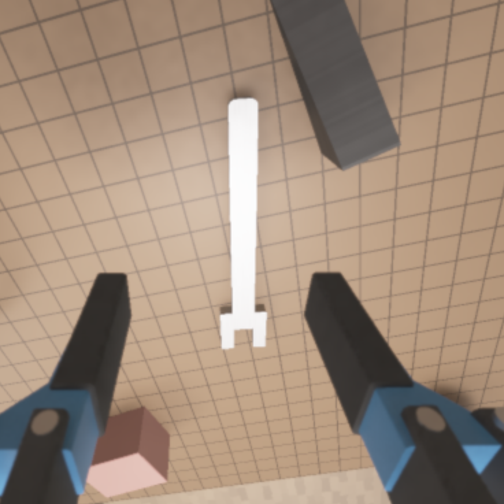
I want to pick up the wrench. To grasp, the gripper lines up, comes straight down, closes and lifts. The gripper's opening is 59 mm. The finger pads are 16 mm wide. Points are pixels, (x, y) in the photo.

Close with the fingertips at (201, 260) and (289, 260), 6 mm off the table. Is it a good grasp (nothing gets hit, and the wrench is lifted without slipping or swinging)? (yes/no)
yes
